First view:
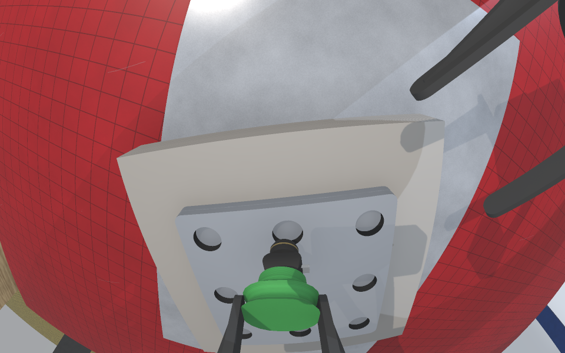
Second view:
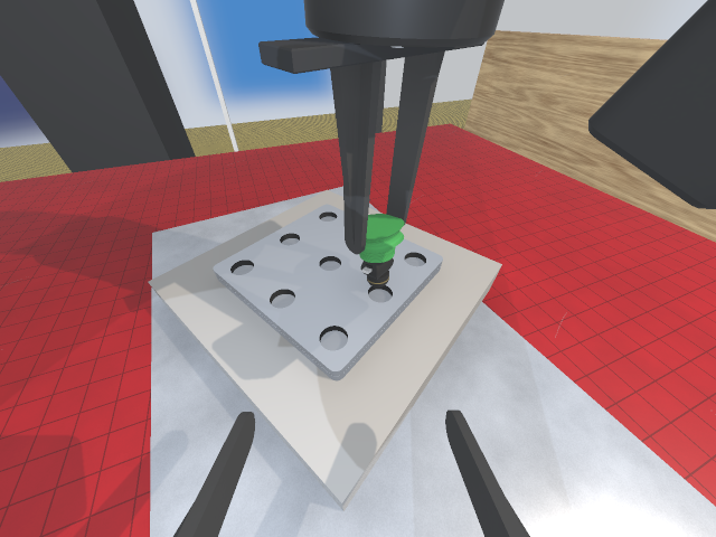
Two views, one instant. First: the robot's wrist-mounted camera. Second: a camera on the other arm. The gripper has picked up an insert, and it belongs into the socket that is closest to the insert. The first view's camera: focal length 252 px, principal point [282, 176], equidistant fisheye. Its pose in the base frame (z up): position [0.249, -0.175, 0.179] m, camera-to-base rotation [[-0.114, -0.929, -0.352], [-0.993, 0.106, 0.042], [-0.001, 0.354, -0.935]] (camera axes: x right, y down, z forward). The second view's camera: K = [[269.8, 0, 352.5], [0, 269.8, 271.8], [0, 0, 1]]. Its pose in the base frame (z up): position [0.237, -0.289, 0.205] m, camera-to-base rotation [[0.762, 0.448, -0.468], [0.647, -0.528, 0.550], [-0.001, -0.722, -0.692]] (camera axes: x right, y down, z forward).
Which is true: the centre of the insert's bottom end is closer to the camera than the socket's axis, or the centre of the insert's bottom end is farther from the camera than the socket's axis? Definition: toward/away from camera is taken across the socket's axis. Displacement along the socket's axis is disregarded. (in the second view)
farther

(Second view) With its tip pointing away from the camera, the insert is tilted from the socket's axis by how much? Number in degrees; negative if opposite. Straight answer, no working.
-9

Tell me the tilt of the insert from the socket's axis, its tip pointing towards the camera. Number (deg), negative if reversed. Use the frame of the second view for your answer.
9

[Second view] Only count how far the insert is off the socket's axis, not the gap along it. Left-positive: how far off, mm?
2 mm

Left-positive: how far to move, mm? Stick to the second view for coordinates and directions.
-2 mm
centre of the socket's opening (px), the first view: [287, 233]
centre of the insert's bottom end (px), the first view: [284, 246]
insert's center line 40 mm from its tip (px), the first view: [281, 303]
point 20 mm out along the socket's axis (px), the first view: [288, 253]
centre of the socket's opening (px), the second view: [380, 293]
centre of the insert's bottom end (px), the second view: [378, 281]
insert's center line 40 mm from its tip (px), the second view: [376, 235]
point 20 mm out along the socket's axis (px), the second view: [382, 274]
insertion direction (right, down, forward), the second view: [0.00, 0.72, 0.69]
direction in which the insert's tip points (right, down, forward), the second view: [0.09, 0.82, 0.56]
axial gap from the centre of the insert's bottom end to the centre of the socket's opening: 8 mm
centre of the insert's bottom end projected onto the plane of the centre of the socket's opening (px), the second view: [377, 288]
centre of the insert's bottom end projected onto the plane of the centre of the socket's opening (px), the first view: [284, 239]

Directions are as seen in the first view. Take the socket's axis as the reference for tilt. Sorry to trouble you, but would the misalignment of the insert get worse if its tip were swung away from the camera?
No
